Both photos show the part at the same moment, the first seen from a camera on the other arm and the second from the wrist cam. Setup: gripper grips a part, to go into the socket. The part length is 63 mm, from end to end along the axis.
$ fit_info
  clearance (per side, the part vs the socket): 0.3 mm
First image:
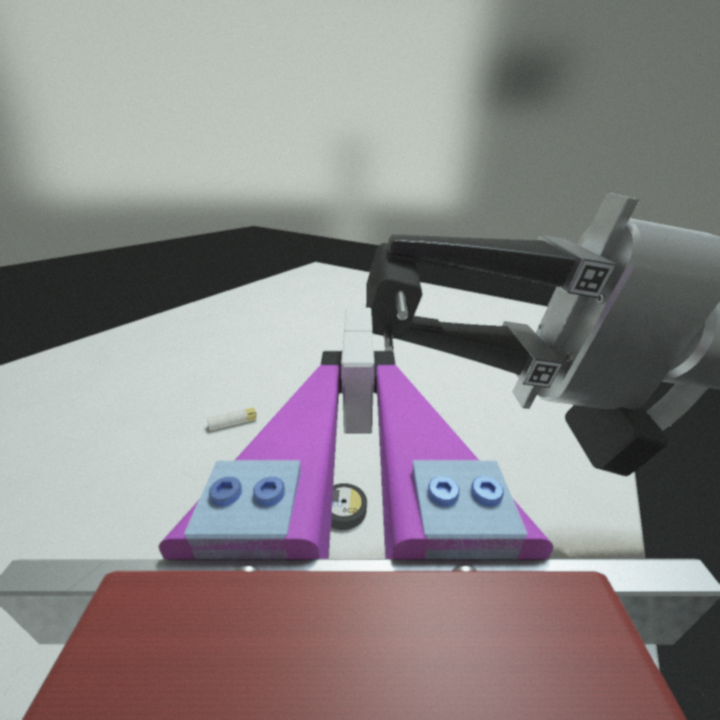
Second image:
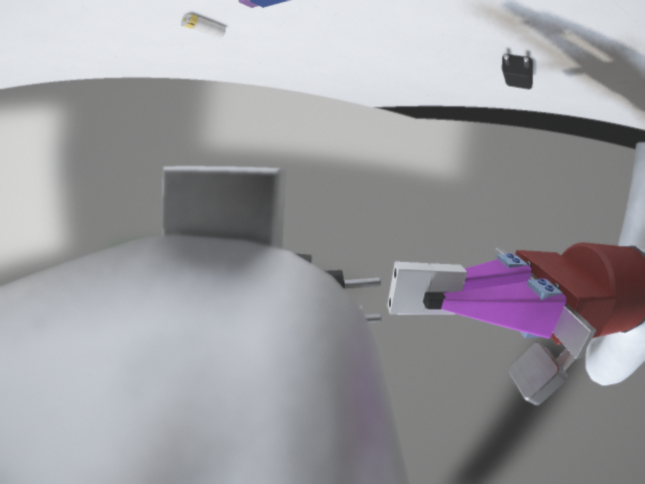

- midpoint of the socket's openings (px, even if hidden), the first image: (358, 340)
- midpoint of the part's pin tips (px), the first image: (395, 333)
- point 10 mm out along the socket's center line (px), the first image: (358, 329)
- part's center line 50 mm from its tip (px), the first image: (390, 281)
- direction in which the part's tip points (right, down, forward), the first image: [-0.01, 0.63, -0.78]
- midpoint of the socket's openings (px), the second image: (392, 288)
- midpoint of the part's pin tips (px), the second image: (380, 300)
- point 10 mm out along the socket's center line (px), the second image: (375, 287)
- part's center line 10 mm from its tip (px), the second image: (361, 301)
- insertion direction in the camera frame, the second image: [1.00, 0.07, 0.00]
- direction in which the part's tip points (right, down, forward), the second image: [1.00, -0.06, -0.03]
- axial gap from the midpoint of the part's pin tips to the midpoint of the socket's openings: 9.6 mm
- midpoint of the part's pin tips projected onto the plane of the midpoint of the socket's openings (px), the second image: (399, 300)
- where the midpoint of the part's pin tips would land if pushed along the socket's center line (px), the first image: (397, 344)
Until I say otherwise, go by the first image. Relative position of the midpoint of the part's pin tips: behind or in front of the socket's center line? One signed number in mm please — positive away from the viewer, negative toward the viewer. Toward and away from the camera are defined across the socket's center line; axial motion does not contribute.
3.6
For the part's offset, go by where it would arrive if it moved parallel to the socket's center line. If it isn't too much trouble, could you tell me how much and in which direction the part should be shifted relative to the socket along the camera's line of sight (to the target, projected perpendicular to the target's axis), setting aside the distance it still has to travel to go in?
3.6 mm toward the camera
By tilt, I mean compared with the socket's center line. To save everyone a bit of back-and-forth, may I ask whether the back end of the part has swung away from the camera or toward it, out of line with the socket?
Toward
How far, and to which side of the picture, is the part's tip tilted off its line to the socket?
2° to the left
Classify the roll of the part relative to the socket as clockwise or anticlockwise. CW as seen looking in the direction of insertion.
anticlockwise
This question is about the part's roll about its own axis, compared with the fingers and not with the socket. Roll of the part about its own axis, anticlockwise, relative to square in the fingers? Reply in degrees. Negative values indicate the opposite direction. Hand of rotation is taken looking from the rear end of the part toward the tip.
5
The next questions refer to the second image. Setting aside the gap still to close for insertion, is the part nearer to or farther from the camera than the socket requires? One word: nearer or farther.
nearer
